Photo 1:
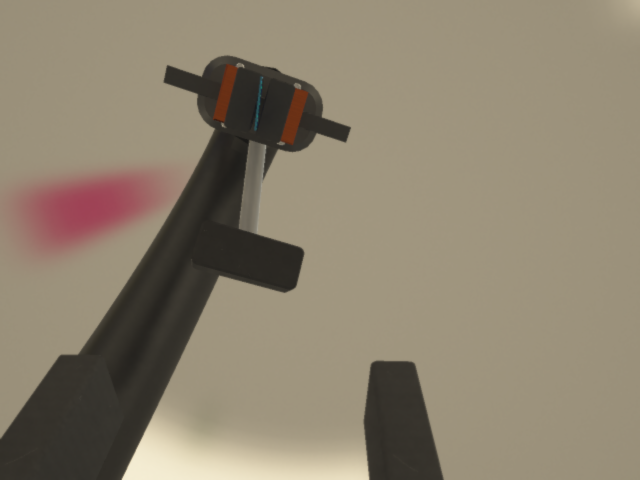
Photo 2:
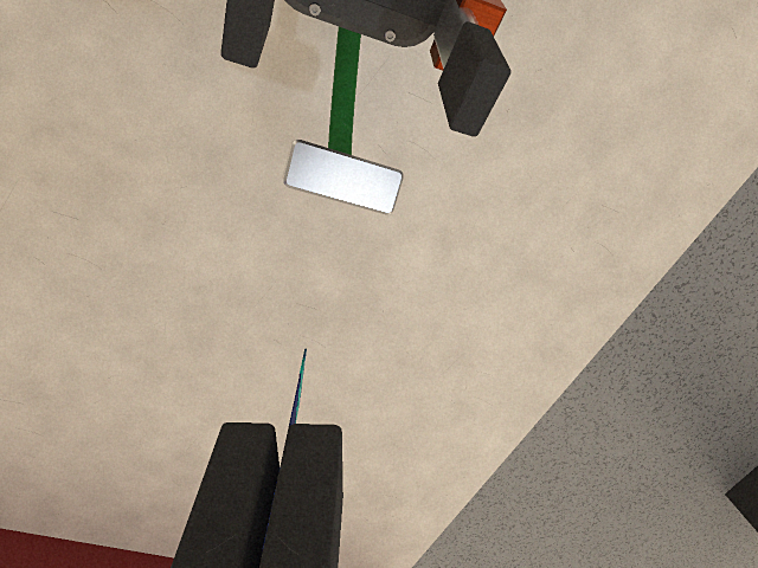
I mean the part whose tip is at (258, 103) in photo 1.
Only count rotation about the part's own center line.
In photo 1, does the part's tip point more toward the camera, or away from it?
Toward
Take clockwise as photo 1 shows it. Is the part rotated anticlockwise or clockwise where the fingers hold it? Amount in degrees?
Anticlockwise, 8°
